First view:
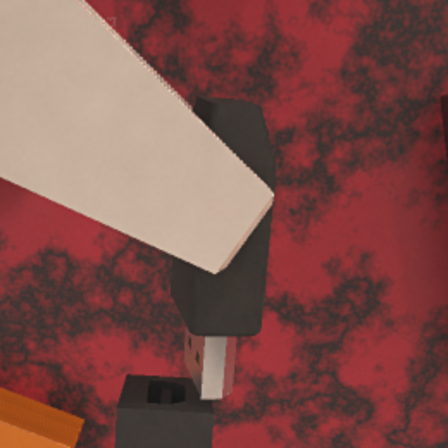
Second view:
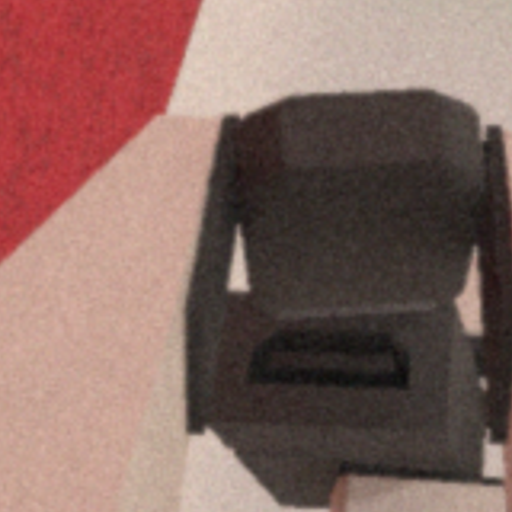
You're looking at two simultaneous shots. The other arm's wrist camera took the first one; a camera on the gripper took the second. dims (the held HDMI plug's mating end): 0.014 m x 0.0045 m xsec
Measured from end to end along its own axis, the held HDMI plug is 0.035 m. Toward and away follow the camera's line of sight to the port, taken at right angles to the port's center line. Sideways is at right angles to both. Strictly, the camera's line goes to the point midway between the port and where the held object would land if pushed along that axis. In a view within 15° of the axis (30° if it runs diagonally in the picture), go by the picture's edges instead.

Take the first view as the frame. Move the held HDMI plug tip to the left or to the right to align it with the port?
Left
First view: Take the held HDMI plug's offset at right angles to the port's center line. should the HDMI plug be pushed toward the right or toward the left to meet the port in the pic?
toward the left
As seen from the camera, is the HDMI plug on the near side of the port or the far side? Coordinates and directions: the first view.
near
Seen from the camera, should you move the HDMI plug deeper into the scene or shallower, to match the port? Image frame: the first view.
Deeper
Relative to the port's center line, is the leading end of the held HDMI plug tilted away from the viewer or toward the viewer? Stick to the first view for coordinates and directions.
Away
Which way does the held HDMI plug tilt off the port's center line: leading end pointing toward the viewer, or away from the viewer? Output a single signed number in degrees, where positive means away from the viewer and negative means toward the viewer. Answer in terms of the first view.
10
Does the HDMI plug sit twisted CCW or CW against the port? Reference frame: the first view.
It sits twisted 9° CCW.
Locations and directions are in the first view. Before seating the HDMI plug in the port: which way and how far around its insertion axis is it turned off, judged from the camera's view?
counterclockwise 9°
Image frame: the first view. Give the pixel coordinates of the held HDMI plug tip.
[208, 379]
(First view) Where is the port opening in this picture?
[166, 391]
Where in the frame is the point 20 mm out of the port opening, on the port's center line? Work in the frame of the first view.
[174, 243]
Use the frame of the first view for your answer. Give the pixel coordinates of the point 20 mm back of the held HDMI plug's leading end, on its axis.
[218, 230]
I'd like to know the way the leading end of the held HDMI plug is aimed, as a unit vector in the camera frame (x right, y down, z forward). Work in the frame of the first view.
[-0.07, 0.91, 0.41]
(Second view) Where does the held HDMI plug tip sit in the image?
[354, 290]
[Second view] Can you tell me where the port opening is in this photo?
[330, 358]
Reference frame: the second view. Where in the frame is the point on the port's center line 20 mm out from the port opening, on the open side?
[286, 281]
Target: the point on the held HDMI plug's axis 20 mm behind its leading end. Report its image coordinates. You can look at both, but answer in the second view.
[358, 208]
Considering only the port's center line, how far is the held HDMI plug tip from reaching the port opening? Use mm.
2.5 mm
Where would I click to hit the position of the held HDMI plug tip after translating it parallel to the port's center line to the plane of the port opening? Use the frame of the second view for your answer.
[358, 300]
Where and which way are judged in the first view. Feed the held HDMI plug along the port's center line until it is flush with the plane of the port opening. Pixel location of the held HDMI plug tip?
[207, 397]
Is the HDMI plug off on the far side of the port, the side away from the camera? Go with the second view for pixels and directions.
Yes
